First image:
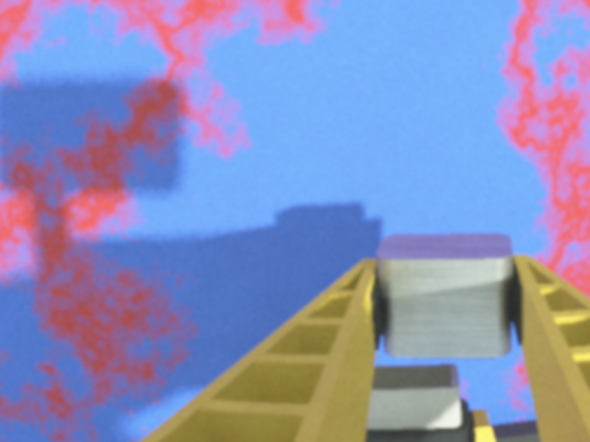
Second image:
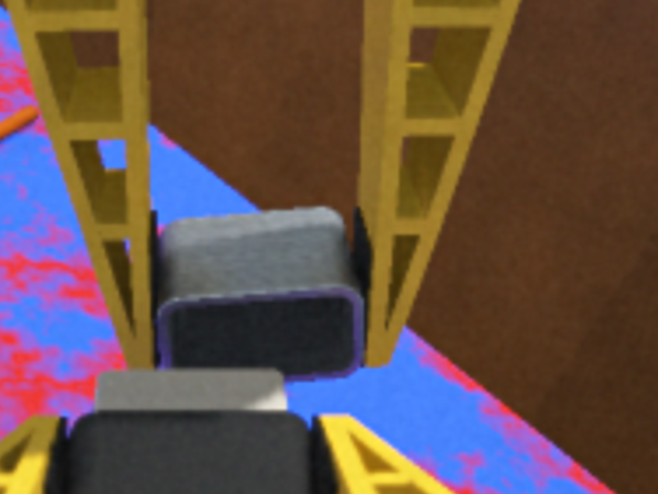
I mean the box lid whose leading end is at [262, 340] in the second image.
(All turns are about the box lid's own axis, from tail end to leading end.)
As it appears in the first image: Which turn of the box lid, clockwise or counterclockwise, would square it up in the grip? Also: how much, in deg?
4° counterclockwise
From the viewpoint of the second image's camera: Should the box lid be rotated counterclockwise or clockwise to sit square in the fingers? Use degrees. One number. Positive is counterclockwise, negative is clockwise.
-4
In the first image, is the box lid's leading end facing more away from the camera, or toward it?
away
